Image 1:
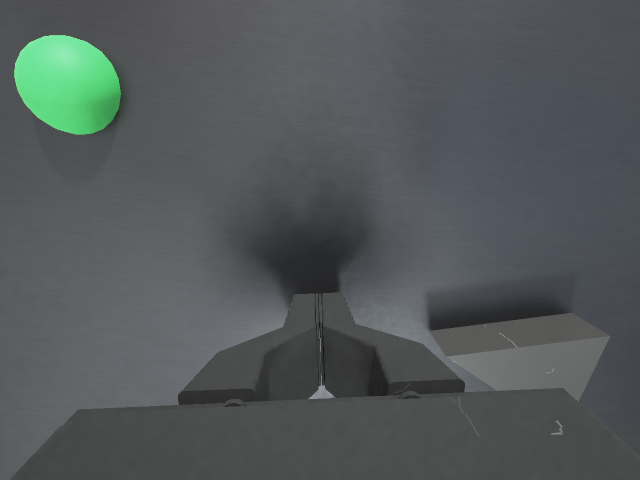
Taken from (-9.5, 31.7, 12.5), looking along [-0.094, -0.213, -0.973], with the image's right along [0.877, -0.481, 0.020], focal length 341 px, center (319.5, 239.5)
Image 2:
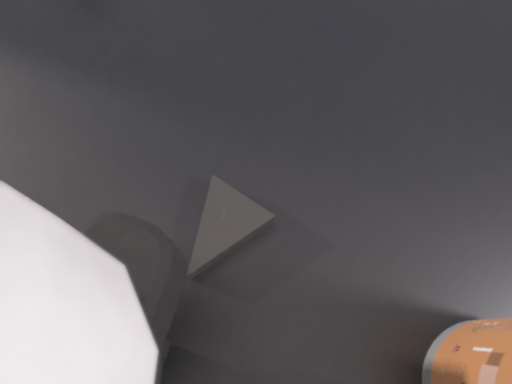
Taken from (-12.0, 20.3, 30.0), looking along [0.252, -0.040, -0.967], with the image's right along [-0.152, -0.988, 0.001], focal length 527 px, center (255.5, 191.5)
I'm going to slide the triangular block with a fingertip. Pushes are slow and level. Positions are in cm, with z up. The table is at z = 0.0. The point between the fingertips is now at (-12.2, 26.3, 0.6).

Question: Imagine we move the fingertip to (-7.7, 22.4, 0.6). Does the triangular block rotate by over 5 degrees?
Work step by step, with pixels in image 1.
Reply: The push goes from (319, 321) to (467, 349).
In image 1, it goes mostly right.
The center of mass is at (524, 362). Projected to the push's height, it's at (519, 357).
The push's line passes through the center of mass.
Pushing right, through the center of mass, slides it with almost no turn.
Answer: No
